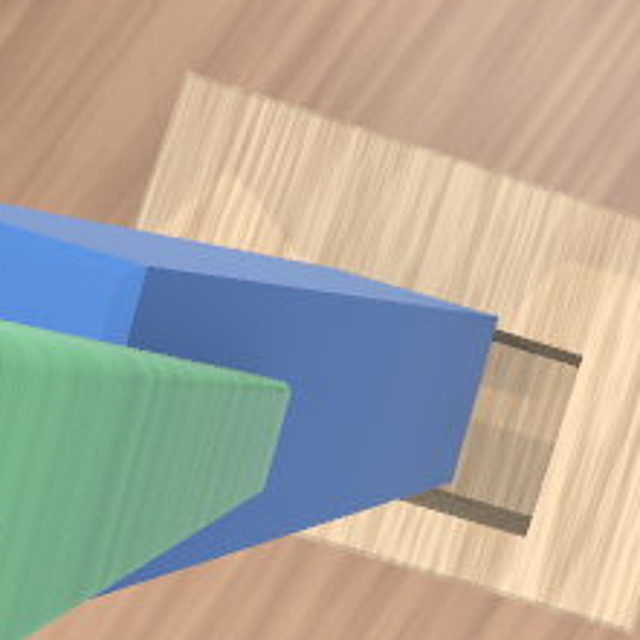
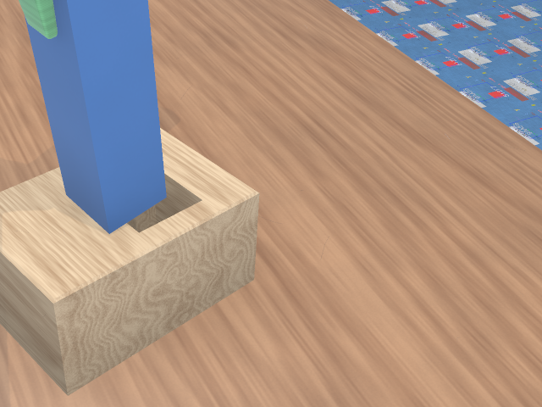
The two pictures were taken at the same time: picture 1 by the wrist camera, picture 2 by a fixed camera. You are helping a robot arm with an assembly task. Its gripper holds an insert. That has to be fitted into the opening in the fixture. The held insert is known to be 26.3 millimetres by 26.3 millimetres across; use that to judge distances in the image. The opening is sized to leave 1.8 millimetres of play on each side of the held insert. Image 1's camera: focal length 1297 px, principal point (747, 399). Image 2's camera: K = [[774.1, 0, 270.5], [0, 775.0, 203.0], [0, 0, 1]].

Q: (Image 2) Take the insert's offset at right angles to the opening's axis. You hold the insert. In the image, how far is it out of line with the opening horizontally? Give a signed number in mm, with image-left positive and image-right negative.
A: +11 mm
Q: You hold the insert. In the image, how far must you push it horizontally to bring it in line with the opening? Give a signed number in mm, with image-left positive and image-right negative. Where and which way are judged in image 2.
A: -11 mm
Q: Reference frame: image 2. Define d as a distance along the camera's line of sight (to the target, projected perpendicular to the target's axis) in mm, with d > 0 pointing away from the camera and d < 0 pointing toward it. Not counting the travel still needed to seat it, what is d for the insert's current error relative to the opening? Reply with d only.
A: -3
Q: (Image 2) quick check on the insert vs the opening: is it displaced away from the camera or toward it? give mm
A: toward the camera, 3 mm
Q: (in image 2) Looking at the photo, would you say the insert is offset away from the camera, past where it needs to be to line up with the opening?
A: No
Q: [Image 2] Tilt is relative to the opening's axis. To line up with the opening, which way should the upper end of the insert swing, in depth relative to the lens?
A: Away from the lens
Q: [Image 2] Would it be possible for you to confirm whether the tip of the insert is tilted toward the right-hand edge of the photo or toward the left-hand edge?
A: It is tilted toward the right-hand edge.
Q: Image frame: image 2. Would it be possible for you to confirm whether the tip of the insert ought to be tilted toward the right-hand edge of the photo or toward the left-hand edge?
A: It ought to be tilted toward the left-hand edge.
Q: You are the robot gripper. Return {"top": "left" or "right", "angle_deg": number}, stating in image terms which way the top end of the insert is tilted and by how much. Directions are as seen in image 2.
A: {"top": "left", "angle_deg": 3}
